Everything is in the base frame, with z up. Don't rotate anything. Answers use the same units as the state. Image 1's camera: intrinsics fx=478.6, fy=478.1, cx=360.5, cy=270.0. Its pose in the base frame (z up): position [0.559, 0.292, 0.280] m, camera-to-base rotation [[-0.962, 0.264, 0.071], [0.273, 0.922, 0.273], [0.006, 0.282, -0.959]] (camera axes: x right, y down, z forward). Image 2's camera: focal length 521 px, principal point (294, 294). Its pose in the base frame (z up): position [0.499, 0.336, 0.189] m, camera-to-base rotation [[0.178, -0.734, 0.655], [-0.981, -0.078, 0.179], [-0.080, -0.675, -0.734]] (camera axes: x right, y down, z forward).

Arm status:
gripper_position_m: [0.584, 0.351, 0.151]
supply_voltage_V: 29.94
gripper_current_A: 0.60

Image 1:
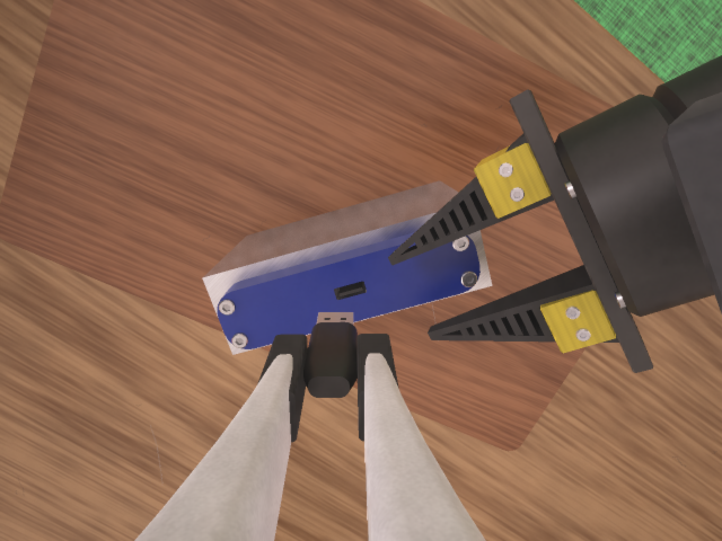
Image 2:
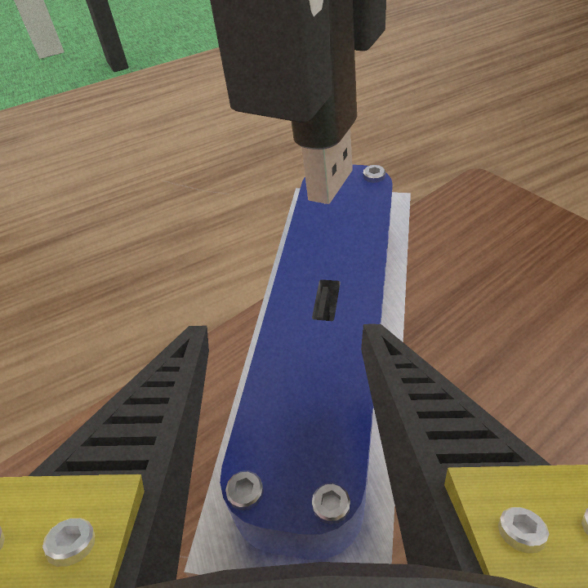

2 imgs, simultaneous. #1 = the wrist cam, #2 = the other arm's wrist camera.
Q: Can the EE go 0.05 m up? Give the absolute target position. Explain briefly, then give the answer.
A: Now at [0.584, 0.351, 0.151]
Move by [0.000, 0.000, 0.050]
x: 0.584 + 0.000 = 0.584
y: 0.351 + 0.000 = 0.351
z: 0.151 + 0.050 = 0.201
Final answer: [0.584, 0.351, 0.201]

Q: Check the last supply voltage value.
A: 29.94 V
